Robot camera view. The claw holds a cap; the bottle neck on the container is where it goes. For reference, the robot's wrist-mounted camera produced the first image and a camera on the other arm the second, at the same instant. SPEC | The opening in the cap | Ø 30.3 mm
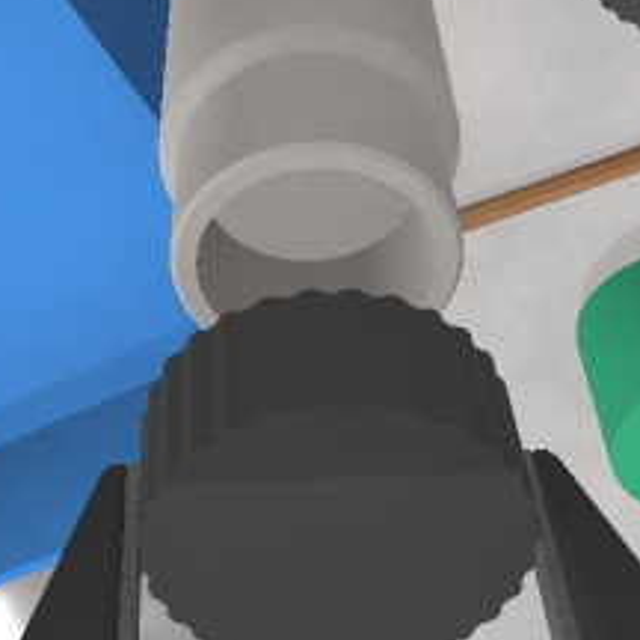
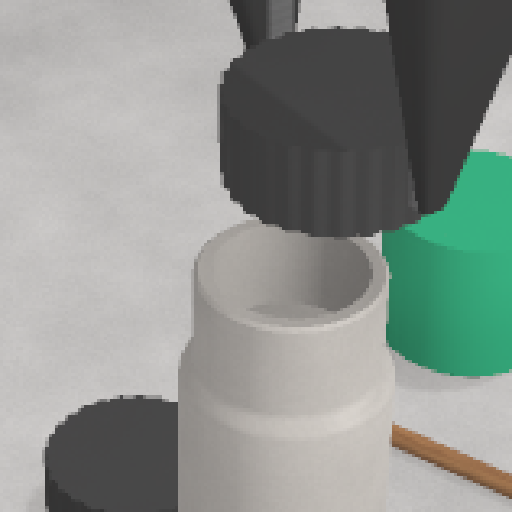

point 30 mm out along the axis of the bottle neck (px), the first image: x=332, y=506
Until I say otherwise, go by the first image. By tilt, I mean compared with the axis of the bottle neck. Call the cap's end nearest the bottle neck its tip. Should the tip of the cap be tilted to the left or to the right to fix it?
The tip should be tilted to the right.
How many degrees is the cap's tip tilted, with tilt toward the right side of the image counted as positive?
-1.6°
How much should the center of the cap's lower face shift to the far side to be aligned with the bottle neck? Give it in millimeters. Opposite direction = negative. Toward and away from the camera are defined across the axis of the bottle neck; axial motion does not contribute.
-7.6
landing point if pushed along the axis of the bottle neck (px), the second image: x=333, y=252
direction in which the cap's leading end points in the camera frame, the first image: [0.03, -0.59, 0.81]
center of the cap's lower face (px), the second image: x=338, y=170
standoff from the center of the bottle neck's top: 14.6 mm
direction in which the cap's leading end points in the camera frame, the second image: [0.02, 0.82, 0.57]
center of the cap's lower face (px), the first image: x=324, y=430
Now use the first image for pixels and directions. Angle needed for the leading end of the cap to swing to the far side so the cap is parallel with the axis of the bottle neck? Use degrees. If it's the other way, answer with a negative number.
-1.2
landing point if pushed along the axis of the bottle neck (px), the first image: x=317, y=323
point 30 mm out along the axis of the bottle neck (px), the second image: x=299, y=94
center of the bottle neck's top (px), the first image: x=315, y=265
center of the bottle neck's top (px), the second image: x=291, y=269
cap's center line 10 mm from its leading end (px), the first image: x=333, y=513
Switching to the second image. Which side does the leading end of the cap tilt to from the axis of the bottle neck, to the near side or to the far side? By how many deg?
near side, 0.5°
